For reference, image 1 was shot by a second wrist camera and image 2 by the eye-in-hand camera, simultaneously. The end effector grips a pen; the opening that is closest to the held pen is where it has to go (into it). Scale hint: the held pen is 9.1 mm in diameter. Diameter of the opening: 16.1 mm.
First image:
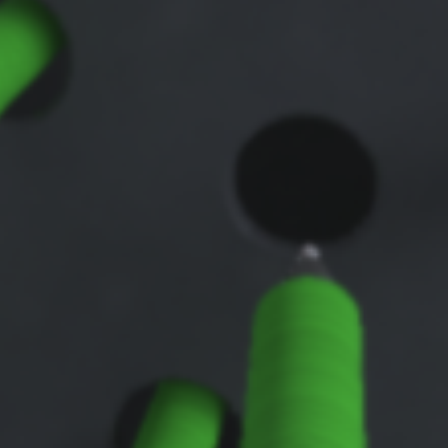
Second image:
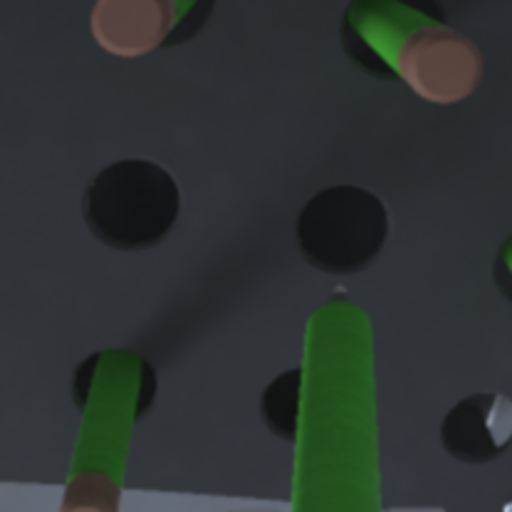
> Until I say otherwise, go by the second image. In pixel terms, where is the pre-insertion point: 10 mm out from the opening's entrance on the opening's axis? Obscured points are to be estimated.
(349, 248)
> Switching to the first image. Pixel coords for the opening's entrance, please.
(302, 187)
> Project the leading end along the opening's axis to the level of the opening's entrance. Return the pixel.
(331, 173)
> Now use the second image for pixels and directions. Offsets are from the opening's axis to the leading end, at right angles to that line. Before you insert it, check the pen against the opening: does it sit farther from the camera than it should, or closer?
Farther
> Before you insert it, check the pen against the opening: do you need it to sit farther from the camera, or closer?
Closer
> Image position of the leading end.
(340, 288)
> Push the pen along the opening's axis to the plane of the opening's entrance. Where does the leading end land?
(328, 242)
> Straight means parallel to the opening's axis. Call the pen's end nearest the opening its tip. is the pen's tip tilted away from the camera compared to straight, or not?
yes
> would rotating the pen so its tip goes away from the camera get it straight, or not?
no
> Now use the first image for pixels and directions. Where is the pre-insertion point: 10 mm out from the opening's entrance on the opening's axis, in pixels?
(291, 220)
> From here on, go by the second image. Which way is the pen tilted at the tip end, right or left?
Right
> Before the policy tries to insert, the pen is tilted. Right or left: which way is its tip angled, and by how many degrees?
Right, 5 degrees
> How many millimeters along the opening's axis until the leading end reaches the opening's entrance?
22 mm
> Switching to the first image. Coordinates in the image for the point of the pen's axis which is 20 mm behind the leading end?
(305, 346)
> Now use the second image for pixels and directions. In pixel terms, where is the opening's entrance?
(343, 229)
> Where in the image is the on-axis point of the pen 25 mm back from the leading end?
(338, 360)
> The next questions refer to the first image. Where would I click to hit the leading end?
(308, 250)
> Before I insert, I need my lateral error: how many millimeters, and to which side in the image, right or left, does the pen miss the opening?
3 mm, right
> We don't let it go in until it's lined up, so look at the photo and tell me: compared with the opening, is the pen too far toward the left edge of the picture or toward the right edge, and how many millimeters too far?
Toward the right edge, 3 mm
